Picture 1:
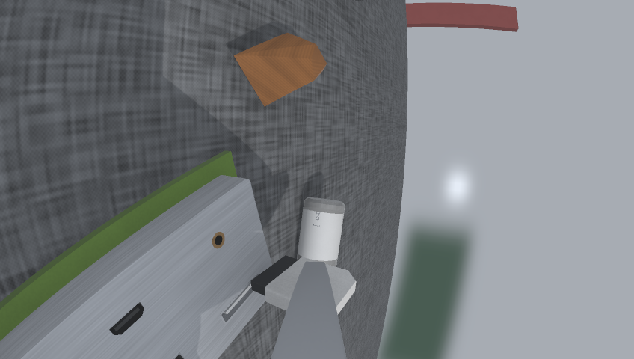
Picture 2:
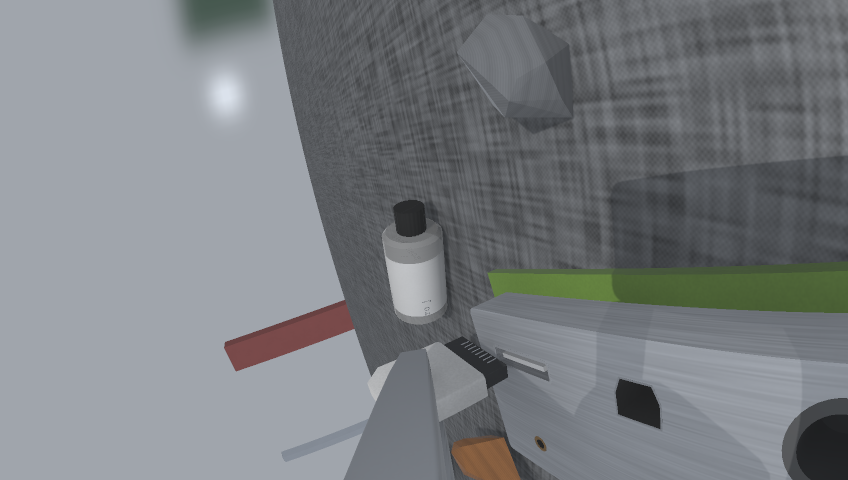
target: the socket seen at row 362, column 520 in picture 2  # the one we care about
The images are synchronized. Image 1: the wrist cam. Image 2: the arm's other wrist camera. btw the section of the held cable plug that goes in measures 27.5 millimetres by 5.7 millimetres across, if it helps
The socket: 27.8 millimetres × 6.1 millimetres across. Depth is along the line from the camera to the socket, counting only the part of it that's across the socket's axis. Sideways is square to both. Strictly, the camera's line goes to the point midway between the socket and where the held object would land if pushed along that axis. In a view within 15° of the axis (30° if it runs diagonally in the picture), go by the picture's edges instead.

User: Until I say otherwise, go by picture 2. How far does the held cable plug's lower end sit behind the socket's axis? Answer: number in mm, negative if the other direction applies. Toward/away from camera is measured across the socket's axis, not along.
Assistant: 17
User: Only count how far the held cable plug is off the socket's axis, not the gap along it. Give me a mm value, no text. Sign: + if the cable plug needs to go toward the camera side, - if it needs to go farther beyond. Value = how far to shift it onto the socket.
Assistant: 17
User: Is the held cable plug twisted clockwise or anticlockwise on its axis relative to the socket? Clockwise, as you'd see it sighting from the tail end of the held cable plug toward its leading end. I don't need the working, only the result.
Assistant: clockwise
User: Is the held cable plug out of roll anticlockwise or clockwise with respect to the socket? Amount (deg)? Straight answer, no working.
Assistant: clockwise, 13°
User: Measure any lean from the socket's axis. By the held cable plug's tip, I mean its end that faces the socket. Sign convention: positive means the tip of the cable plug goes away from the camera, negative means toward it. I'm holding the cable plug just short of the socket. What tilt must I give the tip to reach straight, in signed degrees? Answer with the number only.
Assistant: -2
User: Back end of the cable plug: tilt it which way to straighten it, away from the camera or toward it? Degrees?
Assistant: Away from the camera, 2°
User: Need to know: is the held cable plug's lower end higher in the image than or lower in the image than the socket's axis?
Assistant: higher
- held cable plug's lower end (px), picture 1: [269, 271]
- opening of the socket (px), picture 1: [242, 297]
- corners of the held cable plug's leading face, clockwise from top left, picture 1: [250, 280], [285, 254], [285, 263], [251, 290]
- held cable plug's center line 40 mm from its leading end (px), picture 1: [344, 298]
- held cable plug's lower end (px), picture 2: [483, 355]
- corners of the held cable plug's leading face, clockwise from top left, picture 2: [462, 335], [507, 364], [508, 377], [464, 347]
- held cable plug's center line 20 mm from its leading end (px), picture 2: [435, 379]
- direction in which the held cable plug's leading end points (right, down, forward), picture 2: [0.87, -0.29, 0.39]
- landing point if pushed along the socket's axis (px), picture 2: [489, 352]
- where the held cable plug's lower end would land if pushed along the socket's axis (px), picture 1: [265, 270]
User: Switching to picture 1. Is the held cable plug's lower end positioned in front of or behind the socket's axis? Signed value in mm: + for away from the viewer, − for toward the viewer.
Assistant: 10
